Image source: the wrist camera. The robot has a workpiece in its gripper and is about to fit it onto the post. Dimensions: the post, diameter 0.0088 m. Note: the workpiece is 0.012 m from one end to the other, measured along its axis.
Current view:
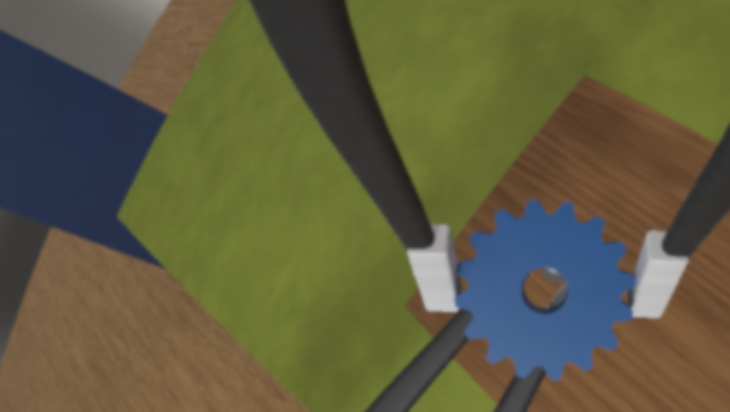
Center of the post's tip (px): (557, 264)
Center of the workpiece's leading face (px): (546, 286)
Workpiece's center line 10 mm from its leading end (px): (544, 290)
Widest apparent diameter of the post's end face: 21 px
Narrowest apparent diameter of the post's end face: 20 px
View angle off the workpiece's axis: 5°
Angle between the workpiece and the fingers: 30°

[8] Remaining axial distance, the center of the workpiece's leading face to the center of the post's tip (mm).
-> Unclear from nearly end-on: probably 0 to 14 mm. A side view would settle it.
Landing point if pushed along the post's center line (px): (546, 286)

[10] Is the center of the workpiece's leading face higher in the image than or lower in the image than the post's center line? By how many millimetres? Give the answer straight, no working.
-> 5 mm lower

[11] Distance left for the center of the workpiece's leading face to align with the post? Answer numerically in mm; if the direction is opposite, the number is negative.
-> -3

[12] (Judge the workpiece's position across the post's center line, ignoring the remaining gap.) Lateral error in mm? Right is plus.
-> -3 mm
